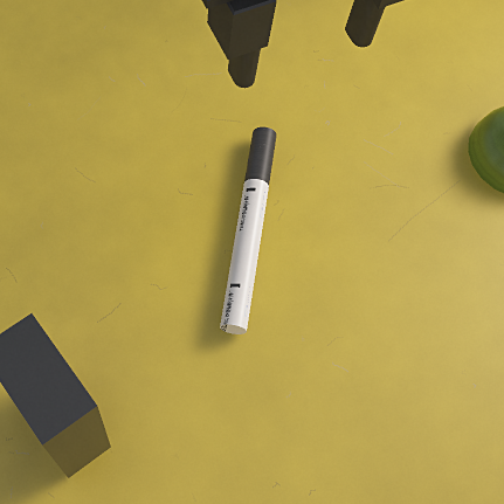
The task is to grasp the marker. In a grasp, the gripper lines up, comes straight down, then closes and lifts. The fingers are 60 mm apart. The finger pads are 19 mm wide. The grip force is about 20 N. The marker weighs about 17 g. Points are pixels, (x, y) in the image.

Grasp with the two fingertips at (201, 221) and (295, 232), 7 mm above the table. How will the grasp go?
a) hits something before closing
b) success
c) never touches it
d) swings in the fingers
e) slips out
b
